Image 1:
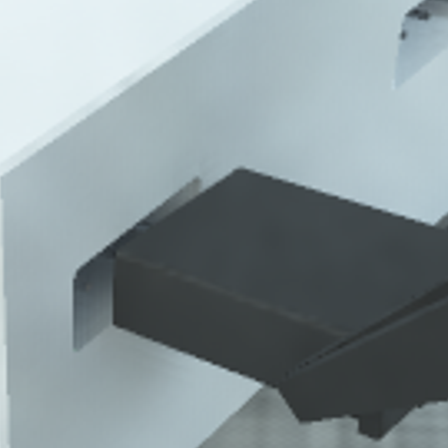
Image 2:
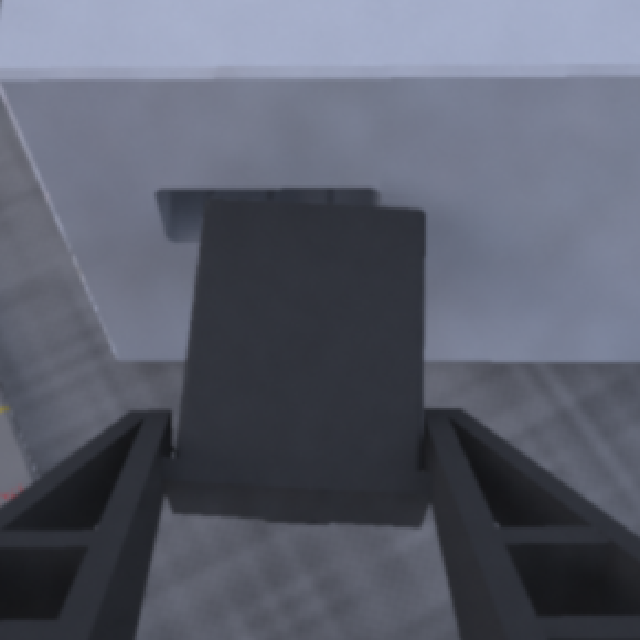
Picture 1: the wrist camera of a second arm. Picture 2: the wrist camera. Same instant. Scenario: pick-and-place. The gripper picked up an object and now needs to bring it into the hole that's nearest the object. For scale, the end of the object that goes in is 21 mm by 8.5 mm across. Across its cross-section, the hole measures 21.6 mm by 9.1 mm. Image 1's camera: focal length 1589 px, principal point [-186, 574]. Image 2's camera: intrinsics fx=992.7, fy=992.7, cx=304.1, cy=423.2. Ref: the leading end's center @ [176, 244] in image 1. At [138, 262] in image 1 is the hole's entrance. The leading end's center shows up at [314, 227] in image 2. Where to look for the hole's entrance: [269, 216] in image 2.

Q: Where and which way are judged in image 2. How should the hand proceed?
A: Swing the object's tail end 2° right, pivoting on its leading end. Shift the object 4.4 mm left. Then slide it straight in.

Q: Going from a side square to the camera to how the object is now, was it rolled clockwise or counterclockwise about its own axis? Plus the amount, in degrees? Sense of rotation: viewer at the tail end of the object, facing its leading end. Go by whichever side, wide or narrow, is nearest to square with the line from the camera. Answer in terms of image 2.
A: 1° counterclockwise

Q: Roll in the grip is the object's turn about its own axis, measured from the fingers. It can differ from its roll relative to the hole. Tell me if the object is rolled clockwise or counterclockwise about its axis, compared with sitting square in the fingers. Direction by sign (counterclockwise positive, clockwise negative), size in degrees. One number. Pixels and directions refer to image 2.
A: 0

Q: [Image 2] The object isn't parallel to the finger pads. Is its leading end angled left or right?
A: right

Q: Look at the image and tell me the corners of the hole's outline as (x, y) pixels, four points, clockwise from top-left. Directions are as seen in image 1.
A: [73, 272], [201, 173], [196, 254], [73, 355]

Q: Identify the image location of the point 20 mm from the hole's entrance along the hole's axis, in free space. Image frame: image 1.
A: [327, 324]

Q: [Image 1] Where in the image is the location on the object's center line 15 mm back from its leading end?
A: [312, 291]

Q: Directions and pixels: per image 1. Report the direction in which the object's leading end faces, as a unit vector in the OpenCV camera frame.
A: [-0.71, -0.41, 0.57]

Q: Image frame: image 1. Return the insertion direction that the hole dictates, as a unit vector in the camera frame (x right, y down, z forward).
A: [-0.74, -0.39, 0.55]

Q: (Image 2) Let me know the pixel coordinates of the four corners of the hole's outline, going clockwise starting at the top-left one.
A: [153, 188], [381, 187], [377, 242], [167, 242]

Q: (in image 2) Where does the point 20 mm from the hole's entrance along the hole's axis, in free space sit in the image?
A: [262, 400]

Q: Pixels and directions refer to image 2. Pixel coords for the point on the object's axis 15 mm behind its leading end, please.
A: [305, 364]

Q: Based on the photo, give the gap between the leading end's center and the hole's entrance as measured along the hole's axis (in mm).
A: 1.4

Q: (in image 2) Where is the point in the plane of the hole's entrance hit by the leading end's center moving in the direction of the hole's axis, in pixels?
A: [314, 215]

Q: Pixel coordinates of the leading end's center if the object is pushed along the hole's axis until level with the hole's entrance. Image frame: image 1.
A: [163, 240]

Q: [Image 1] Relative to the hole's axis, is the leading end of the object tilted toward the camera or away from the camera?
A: away

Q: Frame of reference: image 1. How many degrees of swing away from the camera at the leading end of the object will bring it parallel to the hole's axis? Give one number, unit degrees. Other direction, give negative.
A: -2

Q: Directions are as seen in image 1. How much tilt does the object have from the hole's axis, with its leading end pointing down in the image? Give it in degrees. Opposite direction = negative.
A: -1
